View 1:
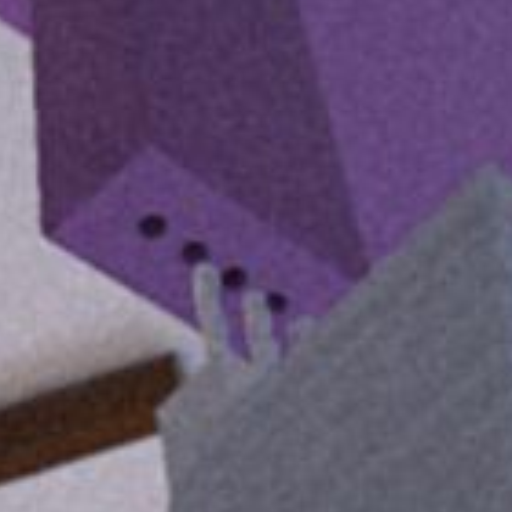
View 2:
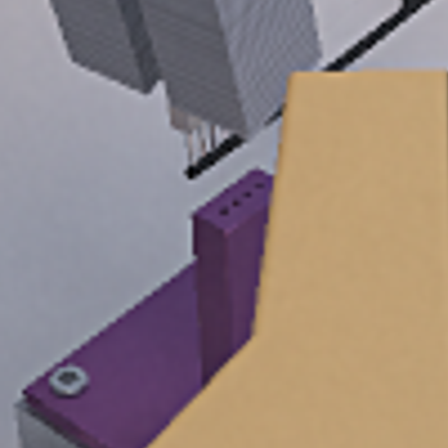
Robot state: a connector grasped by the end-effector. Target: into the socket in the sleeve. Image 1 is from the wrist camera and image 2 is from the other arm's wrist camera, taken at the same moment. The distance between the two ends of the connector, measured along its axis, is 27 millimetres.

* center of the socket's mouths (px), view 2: (241,198)
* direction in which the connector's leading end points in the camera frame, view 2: [0.08, 0.79, 0.61]
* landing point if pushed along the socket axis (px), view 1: (251,185)
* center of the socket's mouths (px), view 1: (214,266)
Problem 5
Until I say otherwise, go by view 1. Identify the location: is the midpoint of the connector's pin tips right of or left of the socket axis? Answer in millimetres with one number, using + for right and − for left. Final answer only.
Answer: 2
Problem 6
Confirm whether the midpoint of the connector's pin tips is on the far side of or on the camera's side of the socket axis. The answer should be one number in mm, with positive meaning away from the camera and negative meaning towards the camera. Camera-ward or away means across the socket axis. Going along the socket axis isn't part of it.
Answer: -4
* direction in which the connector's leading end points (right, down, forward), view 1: [-0.18, -0.50, 0.85]
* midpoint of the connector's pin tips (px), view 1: (277,313)
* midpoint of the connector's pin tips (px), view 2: (208,150)
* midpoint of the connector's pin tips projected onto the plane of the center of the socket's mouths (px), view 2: (210,192)
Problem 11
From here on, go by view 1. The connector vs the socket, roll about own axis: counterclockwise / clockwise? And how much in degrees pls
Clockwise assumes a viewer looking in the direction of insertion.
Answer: counterclockwise, 4°
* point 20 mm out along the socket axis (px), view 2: (236,88)
